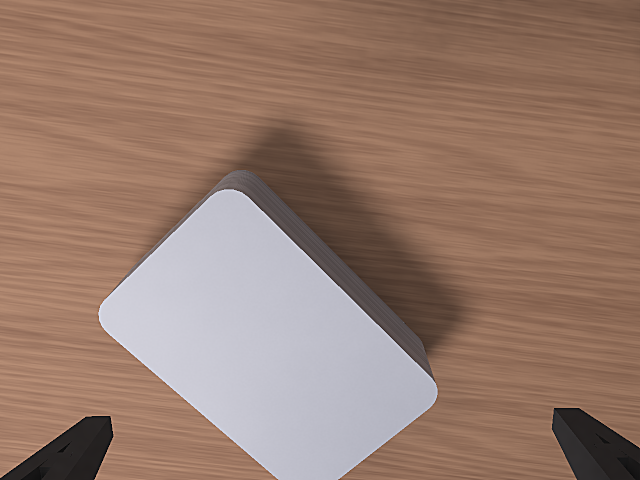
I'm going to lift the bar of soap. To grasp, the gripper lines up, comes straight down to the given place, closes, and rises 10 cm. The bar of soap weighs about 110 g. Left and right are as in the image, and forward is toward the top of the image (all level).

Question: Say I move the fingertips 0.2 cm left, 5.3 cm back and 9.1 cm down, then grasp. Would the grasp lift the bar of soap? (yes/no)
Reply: no

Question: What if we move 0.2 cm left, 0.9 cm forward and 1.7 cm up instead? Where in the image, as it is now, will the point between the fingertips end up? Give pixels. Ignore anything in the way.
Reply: [322, 438]

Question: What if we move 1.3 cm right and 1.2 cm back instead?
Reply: [403, 478]

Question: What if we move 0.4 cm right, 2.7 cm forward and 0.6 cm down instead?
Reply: [354, 260]
